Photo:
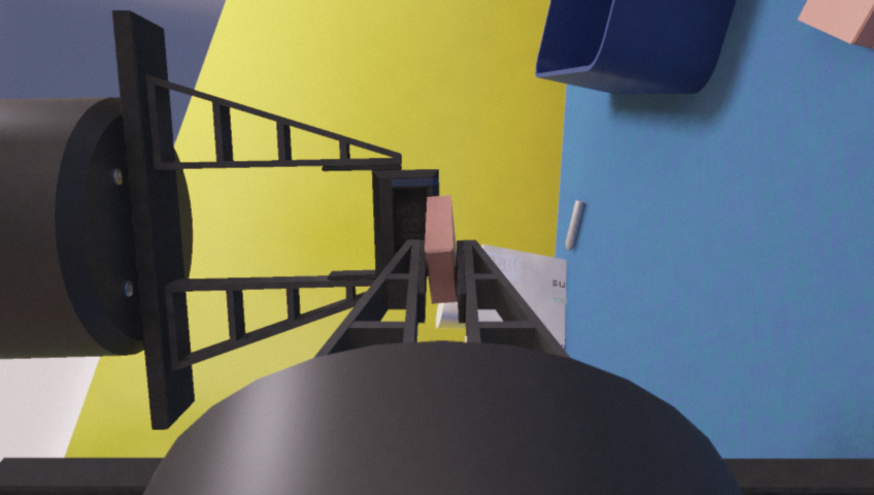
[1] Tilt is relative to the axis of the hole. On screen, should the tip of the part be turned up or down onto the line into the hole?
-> down

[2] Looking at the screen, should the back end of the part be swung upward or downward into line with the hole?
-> upward

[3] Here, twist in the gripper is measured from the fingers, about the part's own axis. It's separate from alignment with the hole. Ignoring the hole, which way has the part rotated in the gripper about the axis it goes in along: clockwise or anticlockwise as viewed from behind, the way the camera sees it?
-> anticlockwise

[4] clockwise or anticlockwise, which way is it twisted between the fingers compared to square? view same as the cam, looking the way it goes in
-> anticlockwise

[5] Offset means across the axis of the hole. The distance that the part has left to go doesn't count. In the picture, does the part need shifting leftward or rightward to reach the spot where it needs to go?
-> It needs shifting leftward.

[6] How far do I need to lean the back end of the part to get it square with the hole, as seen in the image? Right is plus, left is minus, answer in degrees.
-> 3°

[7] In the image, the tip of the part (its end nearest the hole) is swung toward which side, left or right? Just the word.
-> right

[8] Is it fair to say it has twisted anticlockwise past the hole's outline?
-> Yes

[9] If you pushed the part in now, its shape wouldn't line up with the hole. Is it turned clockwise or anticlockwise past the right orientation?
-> It's turned anticlockwise past it.
